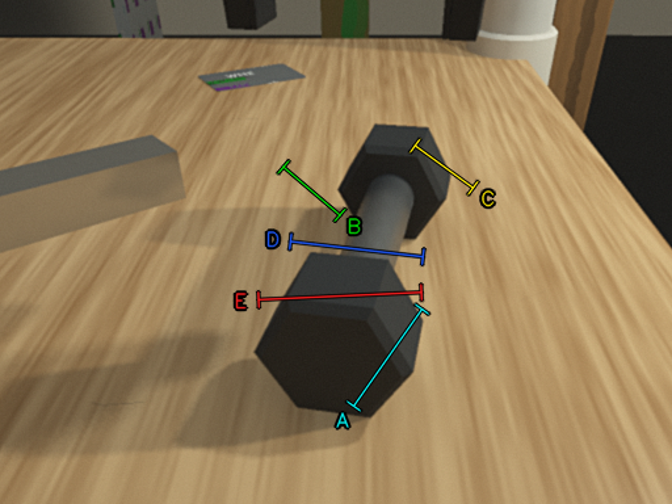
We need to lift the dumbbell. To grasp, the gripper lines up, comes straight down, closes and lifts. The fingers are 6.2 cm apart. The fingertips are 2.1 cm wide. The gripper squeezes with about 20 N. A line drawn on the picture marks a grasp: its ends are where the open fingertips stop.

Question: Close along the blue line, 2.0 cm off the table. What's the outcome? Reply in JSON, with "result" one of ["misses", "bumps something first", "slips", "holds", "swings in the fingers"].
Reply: {"result": "holds"}
